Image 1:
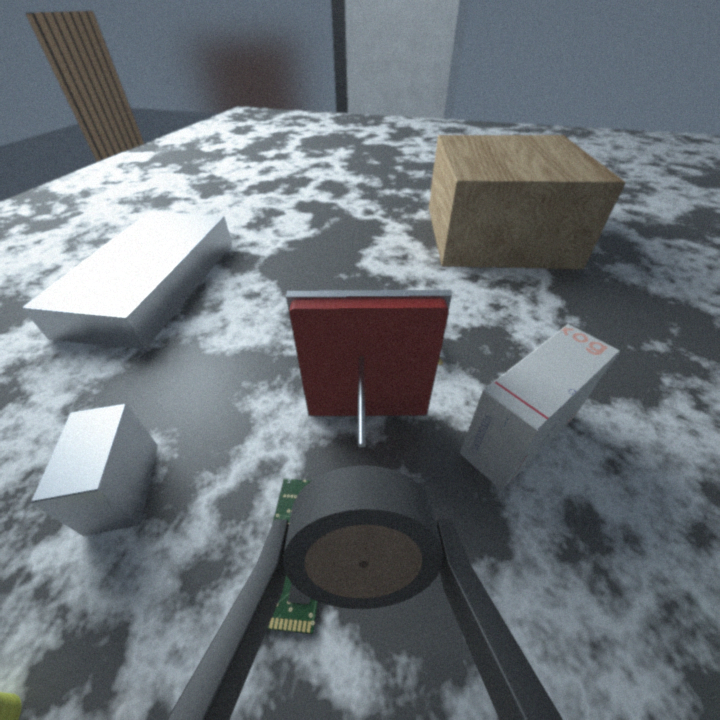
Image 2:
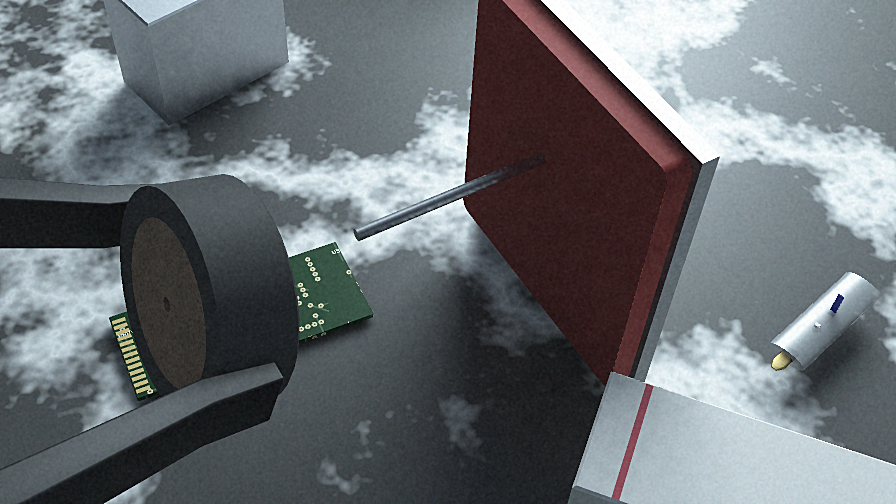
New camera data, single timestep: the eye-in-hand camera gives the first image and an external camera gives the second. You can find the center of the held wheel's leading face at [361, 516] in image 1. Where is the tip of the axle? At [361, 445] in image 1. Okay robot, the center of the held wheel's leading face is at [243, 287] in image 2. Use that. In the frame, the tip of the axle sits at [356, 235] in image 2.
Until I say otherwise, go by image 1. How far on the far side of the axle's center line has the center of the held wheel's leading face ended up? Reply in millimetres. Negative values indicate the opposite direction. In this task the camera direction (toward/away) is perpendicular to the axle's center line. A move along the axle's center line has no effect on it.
+2.1

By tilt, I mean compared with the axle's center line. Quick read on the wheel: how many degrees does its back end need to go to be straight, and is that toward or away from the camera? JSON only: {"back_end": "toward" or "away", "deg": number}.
{"back_end": "away", "deg": 18}

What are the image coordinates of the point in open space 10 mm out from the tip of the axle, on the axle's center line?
[362, 467]

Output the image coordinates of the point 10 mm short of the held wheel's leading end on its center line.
[362, 541]

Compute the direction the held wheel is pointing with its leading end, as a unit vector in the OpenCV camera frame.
[-0.02, -0.46, 0.89]

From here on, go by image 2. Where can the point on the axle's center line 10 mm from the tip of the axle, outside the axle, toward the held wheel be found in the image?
[316, 251]

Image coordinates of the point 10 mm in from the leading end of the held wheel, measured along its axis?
[201, 296]

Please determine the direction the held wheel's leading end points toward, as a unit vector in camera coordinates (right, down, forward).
[0.79, -0.18, 0.58]

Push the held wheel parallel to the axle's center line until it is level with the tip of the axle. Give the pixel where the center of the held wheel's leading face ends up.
[356, 240]

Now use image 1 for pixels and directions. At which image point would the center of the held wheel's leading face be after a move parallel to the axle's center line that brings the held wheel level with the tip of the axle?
[361, 447]
